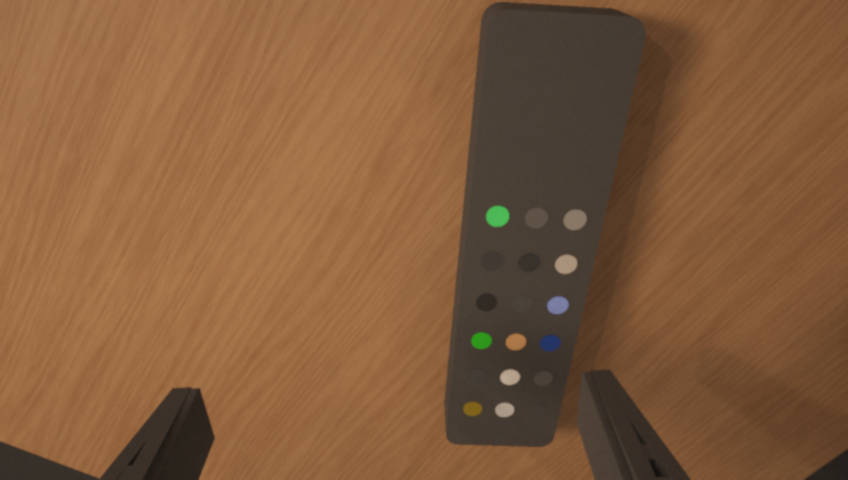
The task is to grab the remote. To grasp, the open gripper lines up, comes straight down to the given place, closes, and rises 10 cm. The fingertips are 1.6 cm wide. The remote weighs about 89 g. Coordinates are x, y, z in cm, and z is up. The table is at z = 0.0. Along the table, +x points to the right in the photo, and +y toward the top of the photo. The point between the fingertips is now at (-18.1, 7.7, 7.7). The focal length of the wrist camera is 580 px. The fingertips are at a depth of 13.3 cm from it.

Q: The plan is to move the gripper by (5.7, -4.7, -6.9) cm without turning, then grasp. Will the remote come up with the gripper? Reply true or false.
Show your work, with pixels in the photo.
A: Open fingertips: (440, 366) and (667, 356)
Their height above the table: 0.8 cm
Way in: clear.
The fingers overlap it by 0.9 cm from their tips.
Width at the pads: 4.1 cm
Once gripped, the pads press on it head-on.
Weight: about 89 g
Center of mass: (523, 259), 4.5 cm horizontally from the middle of where it's gripped
The pads can hold that.
Answer: true

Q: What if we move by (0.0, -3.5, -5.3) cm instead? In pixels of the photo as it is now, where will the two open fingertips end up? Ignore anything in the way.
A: (275, 373) and (526, 363)
